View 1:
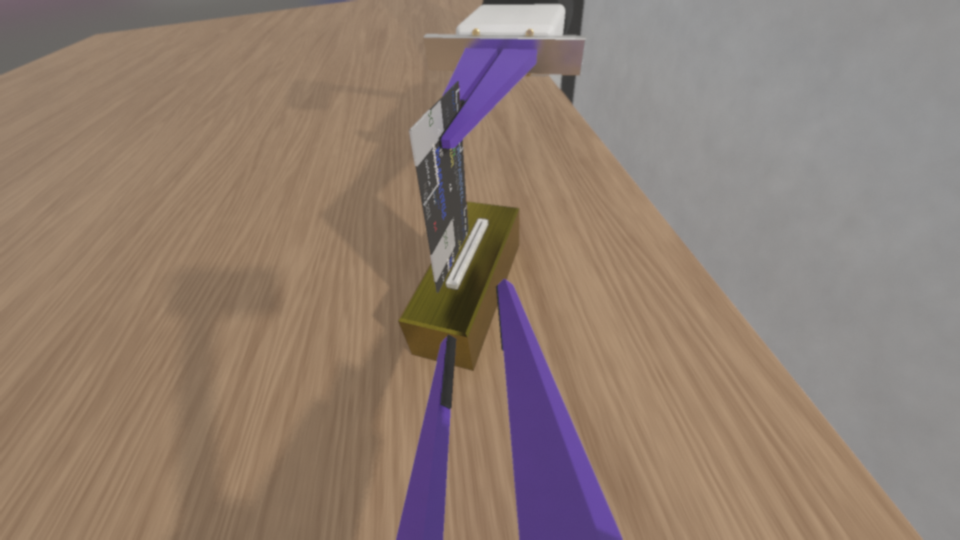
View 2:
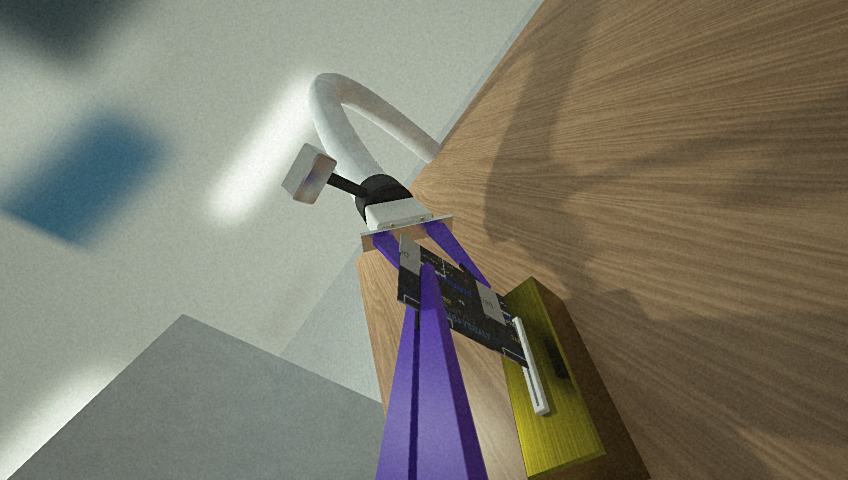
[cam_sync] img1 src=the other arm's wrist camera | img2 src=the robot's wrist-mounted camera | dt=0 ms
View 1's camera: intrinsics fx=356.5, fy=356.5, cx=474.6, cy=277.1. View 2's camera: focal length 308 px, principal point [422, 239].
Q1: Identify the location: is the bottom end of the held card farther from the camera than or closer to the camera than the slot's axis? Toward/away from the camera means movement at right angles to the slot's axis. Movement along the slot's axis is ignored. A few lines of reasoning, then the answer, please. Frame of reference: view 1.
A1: View 1: leading end at [454, 259], slot at [468, 248]
View 2: leading end at [514, 328], slot at [524, 358]
Let g be the gap along the axis, d the offset away from view 1's camera, and s the offset to the right in view 1
s ≈ -9.4 mm
In view 1 it looks -5.0 mm out along the axis: 0.74 g + 0.67 d + 0.02 s = -5.0
In view 2 it looks 12.4 mm out along the axis: 0.7 g - 0.7 d + 0.13 s = 12.4
Solving: g = 5.8 mm, d = -13.6 mm
Answer: Closer

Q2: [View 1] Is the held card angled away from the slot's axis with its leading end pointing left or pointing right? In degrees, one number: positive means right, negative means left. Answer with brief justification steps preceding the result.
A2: Leading end at [454, 259]
50 mm back along its center line: [445, 181]
If it were straight, that would be at [440, 183]
The difference has a component of 5.2 px right
At about 2.11 px/mm, that's 5.2 / 2.11 = 2.5 mm
Its back end leans asin(2.5 / 50) = 3° that way, so its leading end points left
Answer: -3

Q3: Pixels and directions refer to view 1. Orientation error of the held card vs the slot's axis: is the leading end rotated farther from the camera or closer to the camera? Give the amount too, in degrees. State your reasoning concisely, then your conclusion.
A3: If it were straight, the held card would be seen about 46° from end-on
It's seen about 48° from end-on
Its back end leans 48 - 46 = 2° farther from the camera, so its leading end points closer to the camera
Answer: Closer, 2°

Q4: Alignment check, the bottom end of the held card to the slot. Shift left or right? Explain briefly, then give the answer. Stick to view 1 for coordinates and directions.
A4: Leading end at [454, 259], slot at [468, 248]
Gap along the axis ≈ 5.8 mm
Pushed straight in, it lands at [455, 266]
Its miss has a component of 15.6 px left
Scale that way ≈ 1.66 px/mm
Offset = 15.6 / 1.66 = 9.4 mm
Answer: Right

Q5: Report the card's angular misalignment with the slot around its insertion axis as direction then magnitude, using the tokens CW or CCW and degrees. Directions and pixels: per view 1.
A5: CCW 2
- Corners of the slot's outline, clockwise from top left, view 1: [480, 221], [482, 222], [454, 279], [451, 279]
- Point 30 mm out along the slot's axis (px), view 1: [463, 208]
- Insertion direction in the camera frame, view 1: [0.08, 0.68, 0.73]
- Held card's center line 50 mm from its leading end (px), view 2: [452, 292]
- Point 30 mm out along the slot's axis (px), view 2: [488, 335]
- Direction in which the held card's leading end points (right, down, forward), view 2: [0.79, 0.50, 0.36]
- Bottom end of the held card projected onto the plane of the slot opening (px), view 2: [521, 333]

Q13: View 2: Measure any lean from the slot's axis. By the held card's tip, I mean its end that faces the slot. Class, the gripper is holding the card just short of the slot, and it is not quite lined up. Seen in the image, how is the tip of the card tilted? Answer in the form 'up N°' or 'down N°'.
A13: up 3°

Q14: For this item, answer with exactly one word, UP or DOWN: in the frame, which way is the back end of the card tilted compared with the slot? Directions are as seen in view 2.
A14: DOWN
